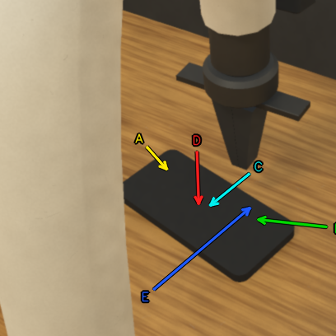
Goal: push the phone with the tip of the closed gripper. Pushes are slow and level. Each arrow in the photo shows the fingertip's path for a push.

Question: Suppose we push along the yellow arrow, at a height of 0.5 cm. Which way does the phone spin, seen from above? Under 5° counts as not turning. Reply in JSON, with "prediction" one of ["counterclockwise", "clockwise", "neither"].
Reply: {"prediction": "neither"}
